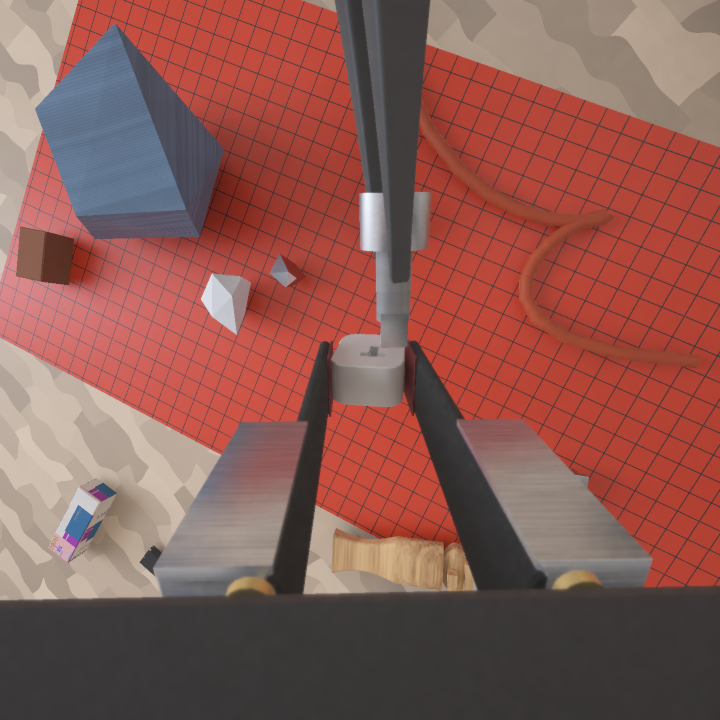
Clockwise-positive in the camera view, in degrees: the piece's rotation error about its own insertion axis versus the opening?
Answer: -11°
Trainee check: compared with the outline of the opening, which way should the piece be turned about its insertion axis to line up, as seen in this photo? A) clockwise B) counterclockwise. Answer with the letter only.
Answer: A
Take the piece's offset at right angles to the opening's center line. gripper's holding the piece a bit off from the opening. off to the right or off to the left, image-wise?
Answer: to the right
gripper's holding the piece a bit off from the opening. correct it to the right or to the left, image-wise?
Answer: to the left
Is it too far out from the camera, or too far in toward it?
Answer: Too far in toward the camera, 4 mm.
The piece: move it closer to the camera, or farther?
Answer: Farther
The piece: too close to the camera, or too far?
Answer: Too close
